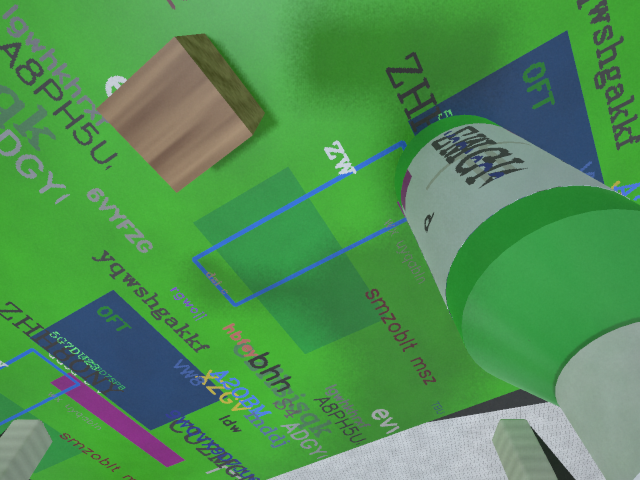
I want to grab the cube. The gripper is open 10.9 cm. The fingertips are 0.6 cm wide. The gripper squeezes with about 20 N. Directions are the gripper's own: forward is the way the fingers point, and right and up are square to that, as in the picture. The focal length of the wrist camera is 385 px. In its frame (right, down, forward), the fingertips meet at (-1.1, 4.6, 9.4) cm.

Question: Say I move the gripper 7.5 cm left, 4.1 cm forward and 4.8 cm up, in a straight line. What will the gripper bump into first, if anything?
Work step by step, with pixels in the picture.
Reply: Path of the gripper's tip: (273, 429) to (3, 182)
Height above the table: 9.6 cm to 5.5 cm
Nothing is in the way.
Answer: Nothing
